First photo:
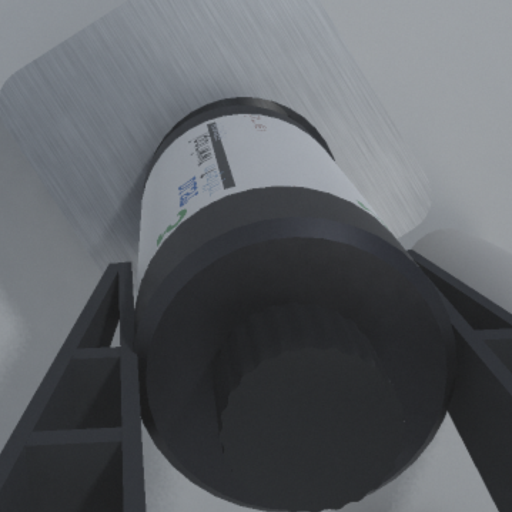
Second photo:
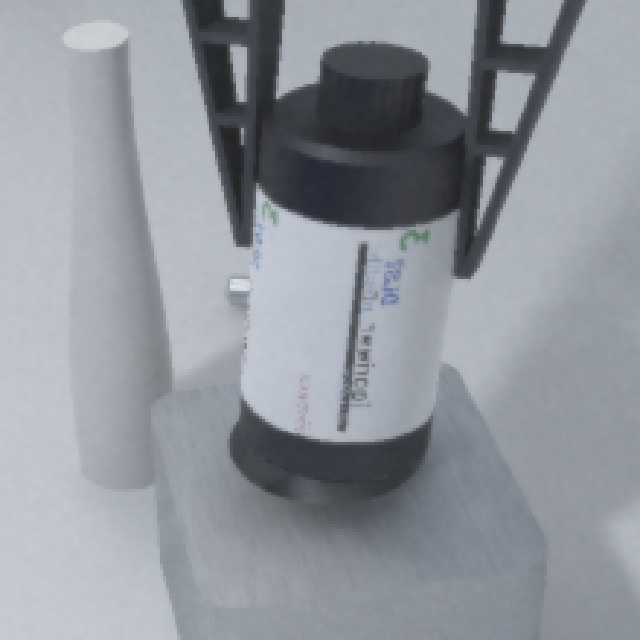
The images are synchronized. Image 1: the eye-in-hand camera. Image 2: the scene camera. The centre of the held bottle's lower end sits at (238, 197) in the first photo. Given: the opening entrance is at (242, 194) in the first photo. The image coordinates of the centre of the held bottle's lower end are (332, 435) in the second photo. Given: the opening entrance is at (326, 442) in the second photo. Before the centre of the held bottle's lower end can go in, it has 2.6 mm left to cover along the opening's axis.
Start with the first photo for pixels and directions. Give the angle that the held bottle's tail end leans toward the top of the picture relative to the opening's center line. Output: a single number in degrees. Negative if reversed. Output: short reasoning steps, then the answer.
Leading end at (238, 197)
50 mm back along its center line: (266, 288)
If it were straight, that would be at (283, 256)
The difference has a component of 32.3 px toward the bottom of the picture
At about 5.85 px/mm, that's 32.3 / 5.85 = 5.5 mm
Its tail end leans asin(5.5 / 50) = 6° that way, so its leading end points toward the top of the picture
Answer: -6
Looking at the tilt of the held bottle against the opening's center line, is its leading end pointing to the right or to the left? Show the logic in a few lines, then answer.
Leading end at (238, 197)
50 mm back along its center line: (266, 288)
If it were straight, that would be at (283, 256)
The difference has a component of 15.5 px to the left
At about 5.95 px/mm, that's 15.5 / 5.95 = 2.6 mm
Its tail end leans asin(2.6 / 50) = 3° that way, so its leading end points to the right
Answer: Right
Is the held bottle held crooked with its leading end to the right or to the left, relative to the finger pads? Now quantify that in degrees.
3° right
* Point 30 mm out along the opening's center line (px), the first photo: (266, 224)
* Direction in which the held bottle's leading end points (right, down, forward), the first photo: [0.03, -0.20, 0.98]
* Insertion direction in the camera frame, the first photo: [-0.03, -0.09, 1.00]
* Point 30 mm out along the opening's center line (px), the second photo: (327, 335)
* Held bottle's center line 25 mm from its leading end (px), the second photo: (343, 341)
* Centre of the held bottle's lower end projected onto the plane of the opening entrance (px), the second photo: (332, 443)
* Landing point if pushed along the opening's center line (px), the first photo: (236, 195)
